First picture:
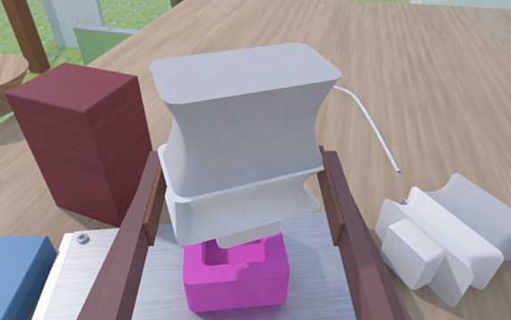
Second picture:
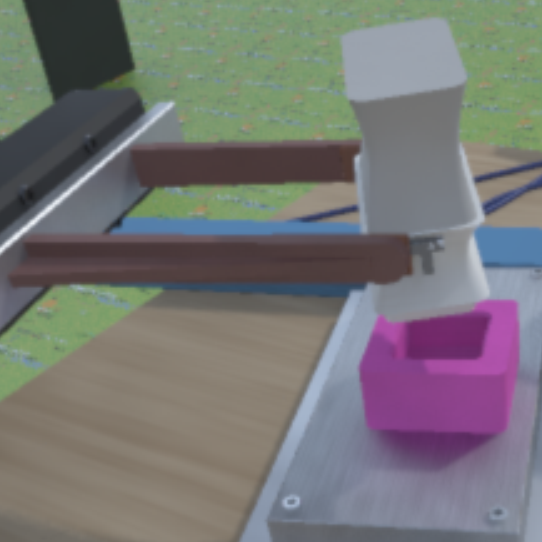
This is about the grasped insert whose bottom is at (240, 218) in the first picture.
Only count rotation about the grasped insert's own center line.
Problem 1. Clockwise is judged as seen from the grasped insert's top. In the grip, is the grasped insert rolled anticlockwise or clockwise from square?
anticlockwise
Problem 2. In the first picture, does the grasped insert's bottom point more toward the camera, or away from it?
away
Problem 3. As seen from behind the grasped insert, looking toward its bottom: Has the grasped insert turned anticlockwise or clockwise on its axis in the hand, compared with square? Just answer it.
anticlockwise
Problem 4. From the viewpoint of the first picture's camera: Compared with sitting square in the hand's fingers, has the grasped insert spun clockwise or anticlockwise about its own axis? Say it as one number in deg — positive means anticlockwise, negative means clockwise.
19.7
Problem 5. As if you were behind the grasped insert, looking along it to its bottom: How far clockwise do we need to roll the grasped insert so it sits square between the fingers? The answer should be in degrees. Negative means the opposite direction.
19.7
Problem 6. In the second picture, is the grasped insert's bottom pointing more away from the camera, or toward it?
away
